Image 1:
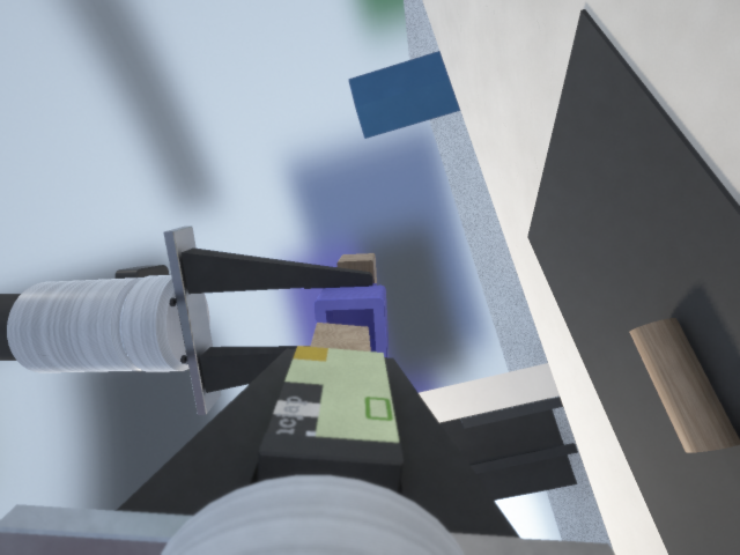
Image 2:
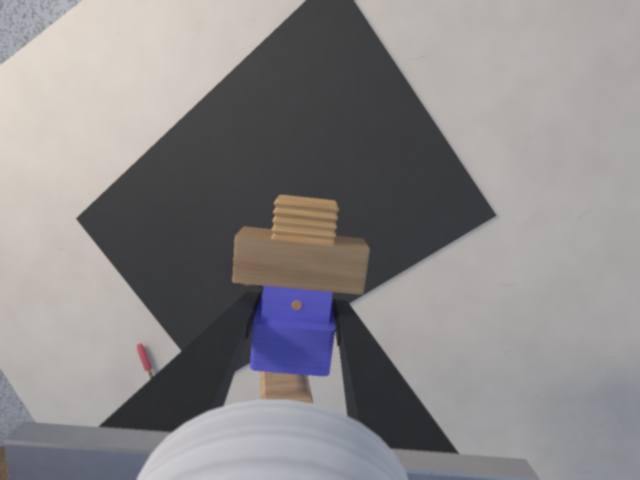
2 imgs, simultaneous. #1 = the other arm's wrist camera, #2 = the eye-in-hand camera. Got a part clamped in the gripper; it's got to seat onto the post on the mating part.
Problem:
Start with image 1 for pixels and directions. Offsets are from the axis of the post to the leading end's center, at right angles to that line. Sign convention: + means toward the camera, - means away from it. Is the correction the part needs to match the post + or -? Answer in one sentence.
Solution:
The correction is -.

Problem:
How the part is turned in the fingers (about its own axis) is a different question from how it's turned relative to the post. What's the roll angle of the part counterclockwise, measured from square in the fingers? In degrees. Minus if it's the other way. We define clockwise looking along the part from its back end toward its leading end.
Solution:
0

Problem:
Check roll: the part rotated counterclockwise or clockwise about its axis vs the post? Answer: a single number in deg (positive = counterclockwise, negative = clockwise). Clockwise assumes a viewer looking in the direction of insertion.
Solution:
-10

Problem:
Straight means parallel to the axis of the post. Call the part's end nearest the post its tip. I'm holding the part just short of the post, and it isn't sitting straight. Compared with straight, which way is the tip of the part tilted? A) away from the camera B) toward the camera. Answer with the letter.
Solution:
A

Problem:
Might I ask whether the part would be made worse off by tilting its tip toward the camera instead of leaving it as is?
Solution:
No

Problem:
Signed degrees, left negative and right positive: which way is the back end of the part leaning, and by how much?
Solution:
+6°

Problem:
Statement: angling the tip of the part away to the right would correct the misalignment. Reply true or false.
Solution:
true

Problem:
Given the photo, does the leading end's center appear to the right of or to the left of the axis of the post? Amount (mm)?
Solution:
Right, 4.9 mm

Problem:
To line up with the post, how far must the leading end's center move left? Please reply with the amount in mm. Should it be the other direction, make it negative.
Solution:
+4.9
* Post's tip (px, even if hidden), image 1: (340, 347)
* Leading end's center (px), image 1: (351, 332)
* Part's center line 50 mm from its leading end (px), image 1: (360, 301)
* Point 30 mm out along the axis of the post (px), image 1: (342, 326)
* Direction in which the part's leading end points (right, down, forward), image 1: [-0.07, 0.26, -0.96]
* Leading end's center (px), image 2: (291, 352)
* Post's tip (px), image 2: (285, 383)
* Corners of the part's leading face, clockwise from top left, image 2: (260, 331), (326, 337), (329, 377), (248, 370)
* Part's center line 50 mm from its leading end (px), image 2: (301, 255)
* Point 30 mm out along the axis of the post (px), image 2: (288, 331)
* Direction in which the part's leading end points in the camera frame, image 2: [-0.11, 0.97, 0.23]
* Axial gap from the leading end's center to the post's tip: 14.6 mm
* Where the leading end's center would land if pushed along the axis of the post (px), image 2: (290, 376)
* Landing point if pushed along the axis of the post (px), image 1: (350, 342)

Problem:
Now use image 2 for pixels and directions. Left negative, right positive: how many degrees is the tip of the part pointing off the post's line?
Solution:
-3°
